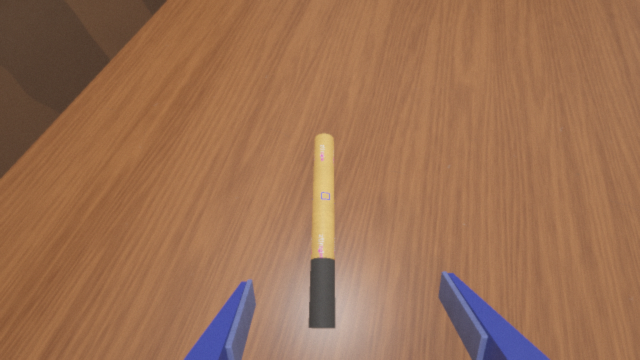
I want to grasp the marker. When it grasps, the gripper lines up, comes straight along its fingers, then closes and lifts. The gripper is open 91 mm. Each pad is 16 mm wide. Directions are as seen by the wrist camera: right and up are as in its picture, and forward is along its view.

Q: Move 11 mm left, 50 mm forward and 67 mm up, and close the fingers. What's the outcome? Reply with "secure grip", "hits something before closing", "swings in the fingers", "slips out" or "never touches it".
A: never touches it

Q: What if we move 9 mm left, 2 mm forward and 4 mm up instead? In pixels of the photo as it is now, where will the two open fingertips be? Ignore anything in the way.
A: [237, 281] and [419, 274]

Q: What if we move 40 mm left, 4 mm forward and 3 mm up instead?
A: [176, 283] and [356, 276]

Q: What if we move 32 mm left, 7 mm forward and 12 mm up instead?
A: [194, 263] and [370, 256]

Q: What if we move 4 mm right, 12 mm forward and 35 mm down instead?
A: [267, 348] and [437, 342]

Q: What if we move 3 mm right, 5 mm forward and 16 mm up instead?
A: [262, 257] and [441, 250]

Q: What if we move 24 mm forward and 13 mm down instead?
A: [264, 297] and [421, 290]

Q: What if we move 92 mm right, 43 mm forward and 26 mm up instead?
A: [412, 225] and [554, 219]
